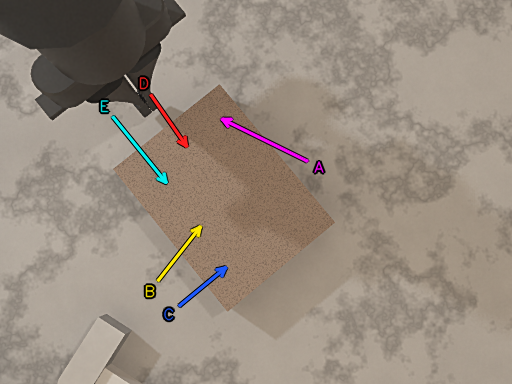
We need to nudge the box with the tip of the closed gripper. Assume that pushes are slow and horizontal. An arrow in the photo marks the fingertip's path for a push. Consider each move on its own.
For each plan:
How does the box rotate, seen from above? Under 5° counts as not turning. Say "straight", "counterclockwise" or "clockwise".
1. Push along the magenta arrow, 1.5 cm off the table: counterclockwise
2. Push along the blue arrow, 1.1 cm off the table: counterclockwise
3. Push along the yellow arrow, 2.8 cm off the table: straight
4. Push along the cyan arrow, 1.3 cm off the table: counterclockwise
